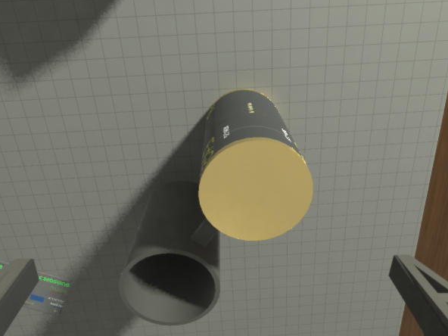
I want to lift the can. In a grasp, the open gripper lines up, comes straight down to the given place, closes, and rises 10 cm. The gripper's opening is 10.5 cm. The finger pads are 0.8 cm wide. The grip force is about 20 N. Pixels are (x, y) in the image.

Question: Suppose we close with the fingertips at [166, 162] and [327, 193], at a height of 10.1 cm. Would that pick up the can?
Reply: Yes.
